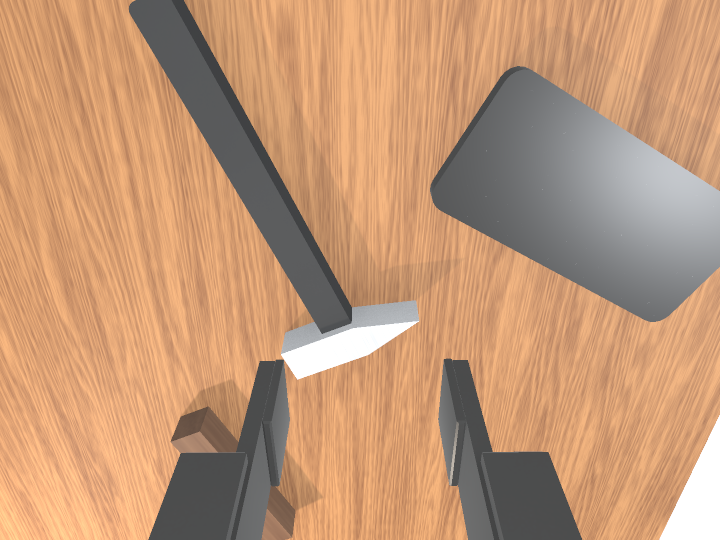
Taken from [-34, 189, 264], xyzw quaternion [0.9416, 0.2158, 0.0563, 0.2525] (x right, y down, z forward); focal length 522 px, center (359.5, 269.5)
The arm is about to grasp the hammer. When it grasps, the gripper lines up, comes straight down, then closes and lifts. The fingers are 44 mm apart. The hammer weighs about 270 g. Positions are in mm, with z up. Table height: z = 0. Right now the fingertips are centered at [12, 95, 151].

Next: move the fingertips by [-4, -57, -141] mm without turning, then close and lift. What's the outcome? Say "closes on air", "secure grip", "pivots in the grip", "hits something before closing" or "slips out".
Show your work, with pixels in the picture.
Open fingertips: [274, 282] and [352, 281]
Their height above the table: 10 mm
Way in: clear.
The fingers overlap it by 6 mm from their tips.
Width at the pads: 30 mm
Once gripped, the pads press on it head-on.
Weight: about 270 g
Center of mass: [331, 320], 28 mm horizontally from the middle of where it's gripped
The pads can hold that.
Answer: secure grip

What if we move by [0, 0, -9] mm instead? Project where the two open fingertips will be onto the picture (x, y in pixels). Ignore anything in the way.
[290, 370] and [436, 369]

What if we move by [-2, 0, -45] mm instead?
[297, 300] and [419, 300]
